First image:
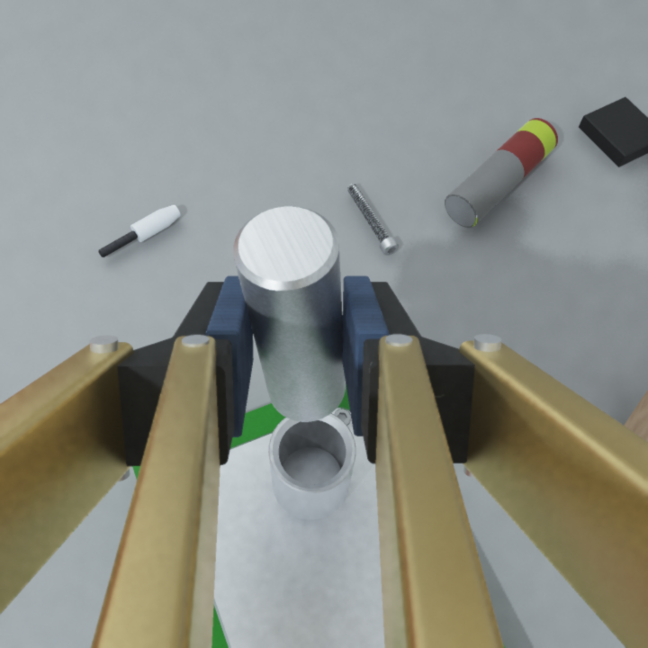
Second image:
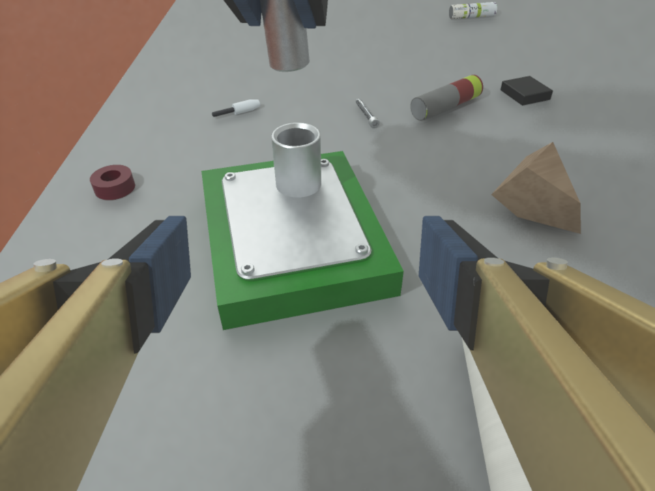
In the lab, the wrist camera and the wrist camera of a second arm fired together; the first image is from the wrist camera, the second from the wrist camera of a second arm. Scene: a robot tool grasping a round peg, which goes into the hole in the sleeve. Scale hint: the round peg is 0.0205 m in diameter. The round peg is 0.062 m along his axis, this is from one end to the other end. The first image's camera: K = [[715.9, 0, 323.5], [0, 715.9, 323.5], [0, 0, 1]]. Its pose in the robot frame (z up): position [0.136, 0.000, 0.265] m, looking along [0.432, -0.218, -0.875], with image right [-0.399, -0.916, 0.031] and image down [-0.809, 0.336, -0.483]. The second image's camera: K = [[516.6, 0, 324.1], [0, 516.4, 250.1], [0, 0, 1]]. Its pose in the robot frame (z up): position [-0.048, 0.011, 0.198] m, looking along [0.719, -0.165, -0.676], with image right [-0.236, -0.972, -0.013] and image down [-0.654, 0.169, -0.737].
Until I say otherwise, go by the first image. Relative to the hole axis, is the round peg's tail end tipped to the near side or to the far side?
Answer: far side
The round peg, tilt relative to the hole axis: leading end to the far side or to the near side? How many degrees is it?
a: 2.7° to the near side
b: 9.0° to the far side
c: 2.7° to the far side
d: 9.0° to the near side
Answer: a
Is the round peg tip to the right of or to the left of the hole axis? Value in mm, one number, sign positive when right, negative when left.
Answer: -2.2
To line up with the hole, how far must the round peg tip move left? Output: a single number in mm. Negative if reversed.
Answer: -2.2
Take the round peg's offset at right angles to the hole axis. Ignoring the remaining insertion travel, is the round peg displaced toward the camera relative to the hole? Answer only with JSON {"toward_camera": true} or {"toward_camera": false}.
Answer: {"toward_camera": false}
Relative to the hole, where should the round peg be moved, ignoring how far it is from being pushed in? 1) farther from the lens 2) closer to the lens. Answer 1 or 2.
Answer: 2
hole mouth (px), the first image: (312, 449)
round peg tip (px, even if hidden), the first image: (307, 388)
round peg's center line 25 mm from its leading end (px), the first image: (299, 340)
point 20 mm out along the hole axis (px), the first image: (313, 426)
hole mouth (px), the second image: (295, 134)
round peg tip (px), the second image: (289, 65)
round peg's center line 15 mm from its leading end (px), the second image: (286, 34)
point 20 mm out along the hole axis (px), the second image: (293, 100)
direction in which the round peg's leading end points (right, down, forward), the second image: [0.08, 0.77, 0.63]
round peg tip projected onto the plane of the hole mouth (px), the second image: (293, 130)
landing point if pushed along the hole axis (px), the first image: (305, 436)
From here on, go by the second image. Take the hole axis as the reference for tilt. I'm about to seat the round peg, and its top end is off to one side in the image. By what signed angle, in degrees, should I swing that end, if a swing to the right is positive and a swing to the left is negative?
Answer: 3.6°
